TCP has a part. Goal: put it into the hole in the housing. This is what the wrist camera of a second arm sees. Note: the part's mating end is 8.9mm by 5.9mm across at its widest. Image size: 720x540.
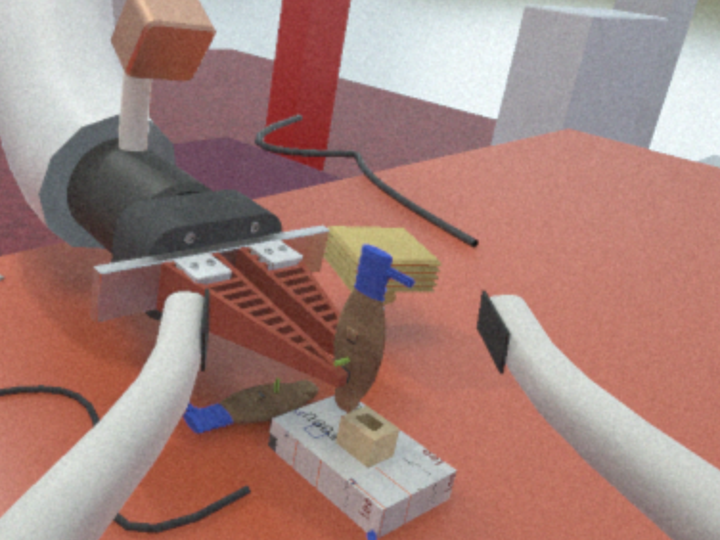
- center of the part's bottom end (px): [346, 407]
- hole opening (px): [370, 421]
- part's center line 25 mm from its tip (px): [357, 348]
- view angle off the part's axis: 57°
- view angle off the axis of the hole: 57°
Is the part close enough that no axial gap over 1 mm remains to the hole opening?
no
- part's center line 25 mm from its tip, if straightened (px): [357, 348]
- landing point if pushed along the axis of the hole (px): [343, 419]
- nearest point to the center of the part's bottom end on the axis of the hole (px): [372, 410]
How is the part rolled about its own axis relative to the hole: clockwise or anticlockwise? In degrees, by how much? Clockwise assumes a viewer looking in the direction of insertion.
Unclear from this view: probably between 25° clockwise and 8° anticlockwise. A closer look or another angle would help.
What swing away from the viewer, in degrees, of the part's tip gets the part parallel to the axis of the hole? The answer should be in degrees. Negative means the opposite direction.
0
